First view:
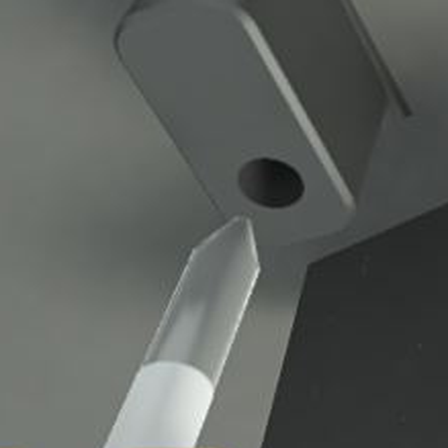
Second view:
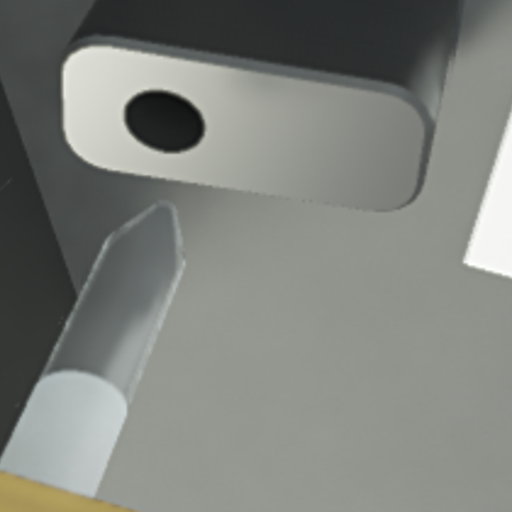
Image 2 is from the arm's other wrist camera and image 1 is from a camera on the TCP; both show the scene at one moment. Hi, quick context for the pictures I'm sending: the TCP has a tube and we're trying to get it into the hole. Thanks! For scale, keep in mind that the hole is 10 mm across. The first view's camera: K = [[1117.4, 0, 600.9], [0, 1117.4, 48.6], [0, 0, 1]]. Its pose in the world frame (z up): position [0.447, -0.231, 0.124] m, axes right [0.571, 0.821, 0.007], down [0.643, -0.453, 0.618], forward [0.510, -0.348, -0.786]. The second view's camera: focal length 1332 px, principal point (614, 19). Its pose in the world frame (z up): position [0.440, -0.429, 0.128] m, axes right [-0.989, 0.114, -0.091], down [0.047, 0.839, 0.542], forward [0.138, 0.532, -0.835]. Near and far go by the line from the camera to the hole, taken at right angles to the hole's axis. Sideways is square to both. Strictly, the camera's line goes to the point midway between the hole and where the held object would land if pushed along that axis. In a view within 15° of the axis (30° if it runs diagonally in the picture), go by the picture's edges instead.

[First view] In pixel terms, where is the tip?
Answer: (242, 222)
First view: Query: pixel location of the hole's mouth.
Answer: (270, 183)
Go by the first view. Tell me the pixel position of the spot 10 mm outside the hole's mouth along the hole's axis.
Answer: (252, 230)
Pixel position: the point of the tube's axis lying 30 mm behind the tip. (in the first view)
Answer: (168, 400)
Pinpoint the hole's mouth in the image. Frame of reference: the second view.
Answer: (164, 121)
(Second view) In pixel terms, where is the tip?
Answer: (166, 207)
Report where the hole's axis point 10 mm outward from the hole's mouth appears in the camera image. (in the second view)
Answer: (138, 175)
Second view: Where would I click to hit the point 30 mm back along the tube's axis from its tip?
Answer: (73, 418)
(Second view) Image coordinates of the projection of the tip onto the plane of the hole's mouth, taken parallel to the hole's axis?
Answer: (197, 135)
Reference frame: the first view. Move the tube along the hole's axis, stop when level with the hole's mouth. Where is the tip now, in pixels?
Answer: (266, 161)
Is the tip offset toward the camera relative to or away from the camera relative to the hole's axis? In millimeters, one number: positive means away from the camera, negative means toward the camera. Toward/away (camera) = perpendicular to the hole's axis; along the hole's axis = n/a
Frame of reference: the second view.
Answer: 0.1
